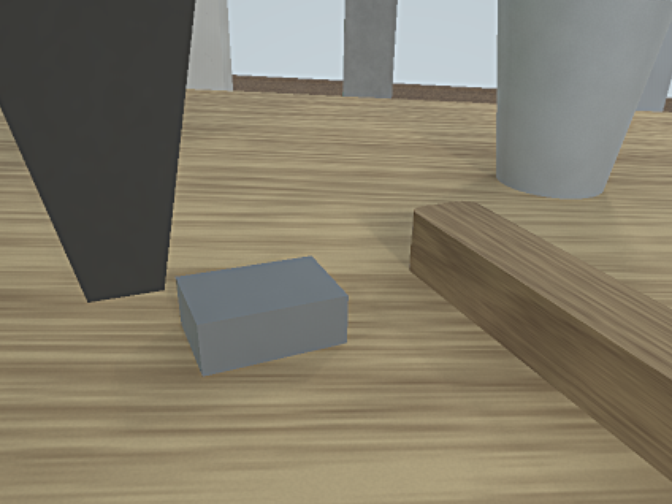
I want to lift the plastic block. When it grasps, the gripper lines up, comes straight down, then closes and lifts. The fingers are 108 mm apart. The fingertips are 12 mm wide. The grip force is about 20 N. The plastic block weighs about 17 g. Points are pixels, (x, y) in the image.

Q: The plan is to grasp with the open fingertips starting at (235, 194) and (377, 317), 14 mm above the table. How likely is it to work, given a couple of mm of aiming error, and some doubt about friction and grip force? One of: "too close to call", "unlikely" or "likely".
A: unlikely
